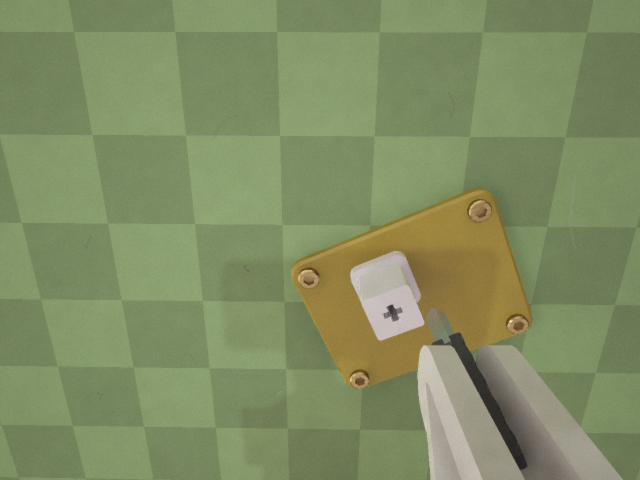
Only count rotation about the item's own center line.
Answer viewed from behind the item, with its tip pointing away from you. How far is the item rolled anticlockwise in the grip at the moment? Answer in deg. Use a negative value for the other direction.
26.6

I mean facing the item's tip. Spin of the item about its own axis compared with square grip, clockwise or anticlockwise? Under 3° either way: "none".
clockwise
